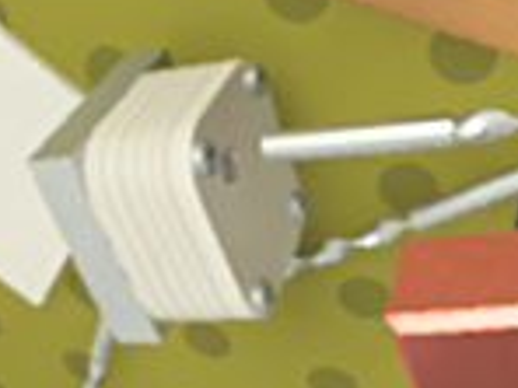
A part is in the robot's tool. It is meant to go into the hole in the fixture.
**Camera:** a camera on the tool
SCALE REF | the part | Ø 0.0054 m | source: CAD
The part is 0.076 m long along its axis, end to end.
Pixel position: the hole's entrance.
(229,166)

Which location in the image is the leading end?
(265,146)

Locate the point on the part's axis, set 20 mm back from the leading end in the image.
(374,136)

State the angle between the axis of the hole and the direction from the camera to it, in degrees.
64

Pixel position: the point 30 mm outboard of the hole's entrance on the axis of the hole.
(392,149)

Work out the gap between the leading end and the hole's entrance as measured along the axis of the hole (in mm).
6.9

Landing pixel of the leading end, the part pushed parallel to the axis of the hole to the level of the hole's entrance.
(230,150)

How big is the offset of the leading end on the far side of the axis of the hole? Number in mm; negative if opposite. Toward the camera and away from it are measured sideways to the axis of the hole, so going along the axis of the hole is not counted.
1.0

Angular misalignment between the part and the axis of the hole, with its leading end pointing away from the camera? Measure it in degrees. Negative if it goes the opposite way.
-1

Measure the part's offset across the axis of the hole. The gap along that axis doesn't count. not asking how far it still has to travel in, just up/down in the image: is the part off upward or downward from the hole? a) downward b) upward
b

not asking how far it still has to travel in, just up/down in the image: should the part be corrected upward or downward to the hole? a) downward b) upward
a
